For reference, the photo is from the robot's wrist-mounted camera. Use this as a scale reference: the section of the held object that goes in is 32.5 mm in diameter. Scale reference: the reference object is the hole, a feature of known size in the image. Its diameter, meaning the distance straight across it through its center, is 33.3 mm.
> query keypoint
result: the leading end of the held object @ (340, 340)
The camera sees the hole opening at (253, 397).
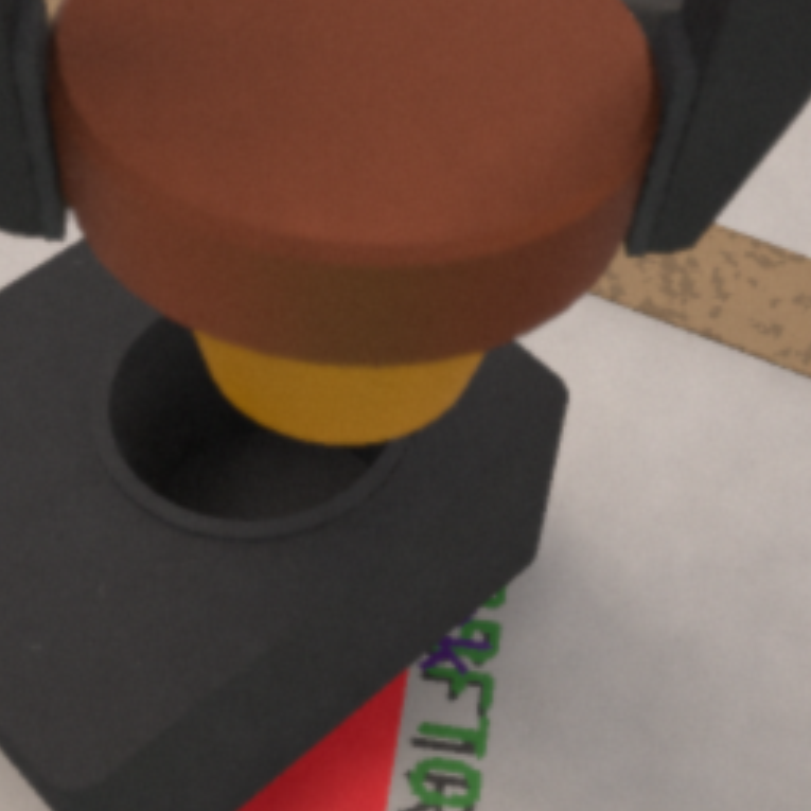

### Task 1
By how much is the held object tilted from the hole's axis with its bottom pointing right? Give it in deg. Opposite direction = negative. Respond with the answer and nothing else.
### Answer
-5

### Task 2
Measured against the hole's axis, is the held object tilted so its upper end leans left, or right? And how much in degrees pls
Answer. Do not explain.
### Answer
5° right

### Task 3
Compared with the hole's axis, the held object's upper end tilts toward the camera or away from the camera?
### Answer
Away

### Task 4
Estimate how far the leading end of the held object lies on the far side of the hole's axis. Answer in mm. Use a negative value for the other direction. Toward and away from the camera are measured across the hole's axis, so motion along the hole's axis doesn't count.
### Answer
-14.0

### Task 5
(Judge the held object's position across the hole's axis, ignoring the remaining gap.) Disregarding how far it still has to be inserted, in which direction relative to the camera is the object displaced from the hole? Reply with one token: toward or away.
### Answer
toward

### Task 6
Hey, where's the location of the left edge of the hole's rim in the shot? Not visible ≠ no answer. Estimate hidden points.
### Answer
(108, 410)

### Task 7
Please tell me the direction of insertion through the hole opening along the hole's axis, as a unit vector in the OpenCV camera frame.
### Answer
[-0.01, 0.47, 0.88]

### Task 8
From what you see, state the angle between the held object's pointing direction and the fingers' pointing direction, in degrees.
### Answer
0

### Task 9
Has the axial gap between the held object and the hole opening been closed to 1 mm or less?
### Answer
No

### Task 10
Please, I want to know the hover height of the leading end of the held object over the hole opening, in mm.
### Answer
26.2

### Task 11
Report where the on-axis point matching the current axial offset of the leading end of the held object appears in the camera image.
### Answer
(230, 235)

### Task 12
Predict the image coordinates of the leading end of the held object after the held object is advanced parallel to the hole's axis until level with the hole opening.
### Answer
(346, 492)

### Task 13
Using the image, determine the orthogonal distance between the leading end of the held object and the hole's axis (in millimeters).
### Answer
16.9
